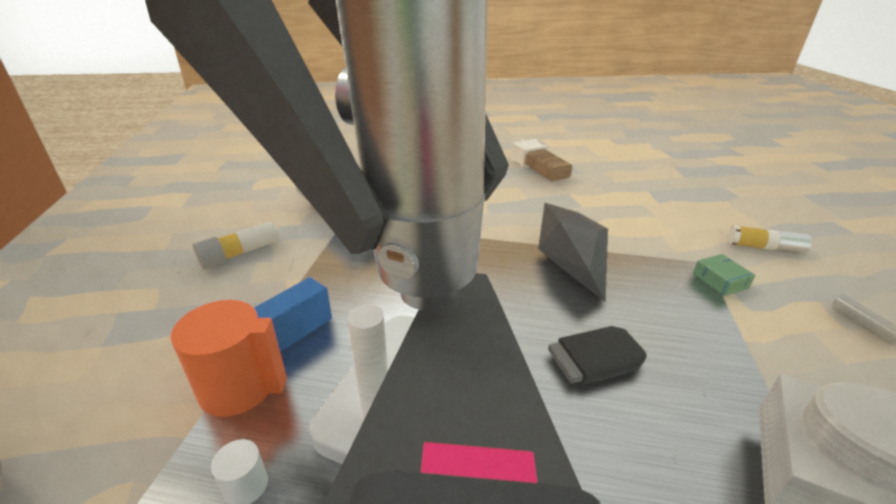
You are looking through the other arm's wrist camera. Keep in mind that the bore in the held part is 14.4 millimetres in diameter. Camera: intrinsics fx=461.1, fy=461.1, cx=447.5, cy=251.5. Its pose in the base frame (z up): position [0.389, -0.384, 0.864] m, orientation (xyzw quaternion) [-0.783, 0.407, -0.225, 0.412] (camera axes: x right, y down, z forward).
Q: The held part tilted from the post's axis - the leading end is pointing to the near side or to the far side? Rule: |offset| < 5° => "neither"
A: neither

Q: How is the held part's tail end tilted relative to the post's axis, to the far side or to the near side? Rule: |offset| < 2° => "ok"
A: ok

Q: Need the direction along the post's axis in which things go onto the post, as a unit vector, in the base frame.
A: [0.00, 0.00, -1.00]

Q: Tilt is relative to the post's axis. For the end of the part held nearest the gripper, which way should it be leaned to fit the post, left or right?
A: right

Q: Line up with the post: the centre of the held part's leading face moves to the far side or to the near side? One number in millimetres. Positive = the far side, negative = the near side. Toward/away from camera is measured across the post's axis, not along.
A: +22.9

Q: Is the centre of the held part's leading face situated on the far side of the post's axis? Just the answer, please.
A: no

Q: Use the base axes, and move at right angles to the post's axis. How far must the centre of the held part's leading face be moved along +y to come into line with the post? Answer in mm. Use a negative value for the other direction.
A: +31.5
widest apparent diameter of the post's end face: 36 px
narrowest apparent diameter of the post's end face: 24 px
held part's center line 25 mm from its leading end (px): (425, 220)
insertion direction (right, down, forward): [-0.02, 0.83, 0.56]
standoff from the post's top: 28.2 mm
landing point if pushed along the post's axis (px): (429, 356)
